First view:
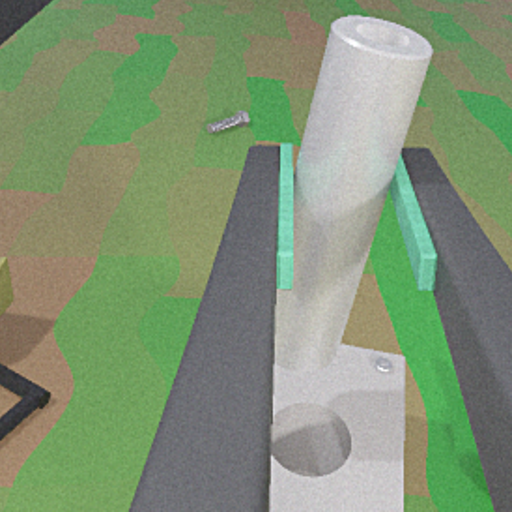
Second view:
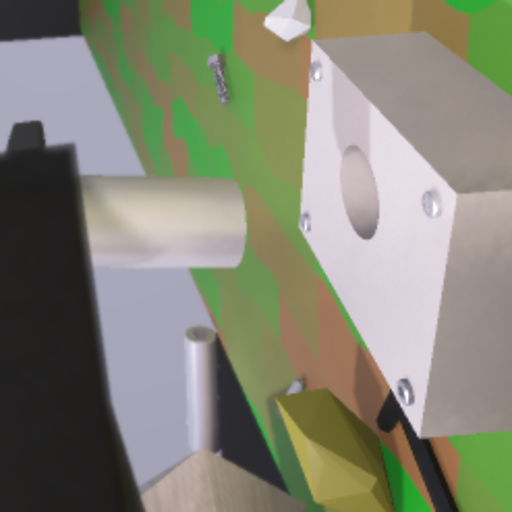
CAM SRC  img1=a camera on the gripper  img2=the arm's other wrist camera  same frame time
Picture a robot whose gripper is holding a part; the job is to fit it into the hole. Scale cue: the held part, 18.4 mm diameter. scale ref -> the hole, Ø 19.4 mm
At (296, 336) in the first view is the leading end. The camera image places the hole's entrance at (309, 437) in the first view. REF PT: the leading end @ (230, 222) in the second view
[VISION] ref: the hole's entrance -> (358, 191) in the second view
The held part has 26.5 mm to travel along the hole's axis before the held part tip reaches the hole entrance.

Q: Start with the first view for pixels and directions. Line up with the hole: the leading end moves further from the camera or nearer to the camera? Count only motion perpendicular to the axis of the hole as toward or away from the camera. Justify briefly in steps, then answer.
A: The first view: leading end at (296, 336), hole at (309, 437)
The second view: leading end at (230, 222), hole at (358, 191)
Let g be the gap along the axis, d the offset away from the first view's camera, and s the offset to the right in the first view
s ≈ -5.3 mm
In the first view it looks 18.2 mm out along the axis: 0.67 g + 0.74 d + 0.02 s = 18.2
In the second view it looks 25.9 mm out along the axis: 0.93 g + 0.31 d - 0.19 s = 25.9
Solving: g = 26.5 mm, d = 0.7 mm
So: Nearer

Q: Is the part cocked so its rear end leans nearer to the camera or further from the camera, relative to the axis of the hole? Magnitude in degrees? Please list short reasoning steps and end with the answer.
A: If it were straight, the part would be seen about 49° from end-on
It's seen about 47° from end-on
Its rear end leans 49 - 47 = 2° nearer to the camera, so its leading end points further from the camera
So: 2° nearer

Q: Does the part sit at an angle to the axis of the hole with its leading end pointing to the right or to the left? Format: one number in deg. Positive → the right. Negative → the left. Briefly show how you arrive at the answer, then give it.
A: Leading end at (296, 336)
50 mm back along its center line: (353, 136)
If it were straight, that would be at (320, 125)
The difference has a component of 34.4 px to the right
At about 5.28 px/mm, that's 34.4 / 5.28 = 6.5 mm
Its rear end leans asin(6.5 / 50) = 7° that way, so its leading end points to the left
So: -7

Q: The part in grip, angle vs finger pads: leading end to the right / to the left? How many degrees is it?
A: 11° left

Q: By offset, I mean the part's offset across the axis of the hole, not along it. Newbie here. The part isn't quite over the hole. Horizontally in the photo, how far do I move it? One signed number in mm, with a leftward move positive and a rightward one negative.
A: -5.3 mm

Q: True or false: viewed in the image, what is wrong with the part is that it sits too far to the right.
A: False
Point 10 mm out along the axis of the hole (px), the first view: (313, 403)
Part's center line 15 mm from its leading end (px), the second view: (161, 221)
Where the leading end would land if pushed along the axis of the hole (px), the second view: (355, 212)
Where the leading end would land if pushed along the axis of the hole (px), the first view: (286, 430)

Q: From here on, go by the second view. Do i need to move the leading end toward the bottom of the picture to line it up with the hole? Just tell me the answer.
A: No

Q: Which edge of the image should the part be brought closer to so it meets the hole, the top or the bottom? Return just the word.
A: top
